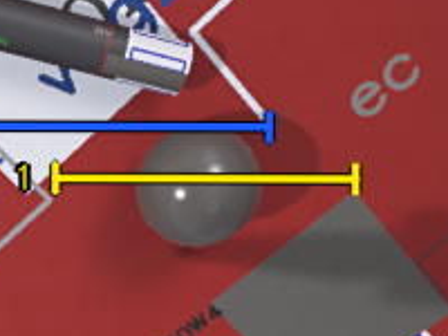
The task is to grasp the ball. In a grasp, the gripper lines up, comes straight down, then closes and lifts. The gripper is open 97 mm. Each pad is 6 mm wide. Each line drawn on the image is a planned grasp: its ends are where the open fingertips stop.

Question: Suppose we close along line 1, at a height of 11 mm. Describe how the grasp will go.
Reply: It's held firmly, and lifts cleanly.
